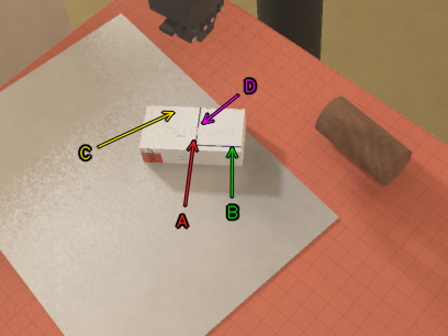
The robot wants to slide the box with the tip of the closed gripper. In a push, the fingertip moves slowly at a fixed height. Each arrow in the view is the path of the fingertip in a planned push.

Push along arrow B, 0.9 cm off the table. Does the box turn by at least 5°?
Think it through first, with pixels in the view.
The push goes from (231, 196) to (232, 148).
In the view, it goes mostly up.
The center of mass is at (194, 135).
The push's line passes right of the center of mass.
Pushing up, right of the center of mass, turns it counterclockwise.
Answer: Yes.
